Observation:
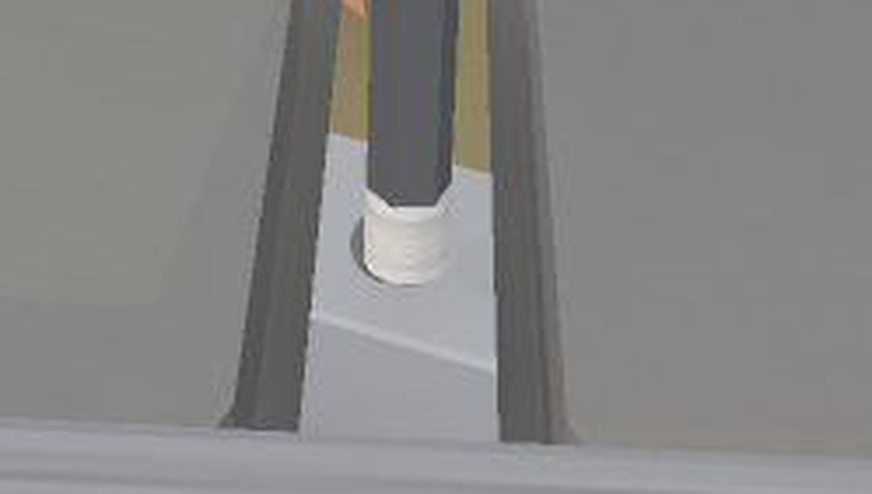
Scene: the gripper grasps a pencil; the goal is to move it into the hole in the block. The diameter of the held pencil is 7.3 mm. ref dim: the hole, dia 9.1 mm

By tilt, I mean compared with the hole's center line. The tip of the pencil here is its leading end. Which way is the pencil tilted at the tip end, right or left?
Left
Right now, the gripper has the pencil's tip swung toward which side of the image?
Left
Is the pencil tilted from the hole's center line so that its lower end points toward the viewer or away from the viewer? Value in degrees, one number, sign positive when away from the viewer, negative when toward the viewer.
-18
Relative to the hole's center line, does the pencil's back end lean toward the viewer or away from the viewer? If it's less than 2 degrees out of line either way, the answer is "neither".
Away
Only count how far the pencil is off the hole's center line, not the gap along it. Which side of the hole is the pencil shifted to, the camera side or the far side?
The camera side, 6.4 mm.
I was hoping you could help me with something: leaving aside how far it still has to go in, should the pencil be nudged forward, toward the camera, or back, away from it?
back
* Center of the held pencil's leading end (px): [405, 267]
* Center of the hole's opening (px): [399, 241]
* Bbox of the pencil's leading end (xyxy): [375, 249, 436, 286]
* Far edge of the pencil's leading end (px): [399, 249]
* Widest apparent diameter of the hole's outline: 99 px
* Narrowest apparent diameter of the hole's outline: 83 px
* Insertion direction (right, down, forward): [0.15, 0.70, 0.70]
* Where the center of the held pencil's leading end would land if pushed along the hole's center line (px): [412, 299]
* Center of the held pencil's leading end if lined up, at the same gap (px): [392, 208]
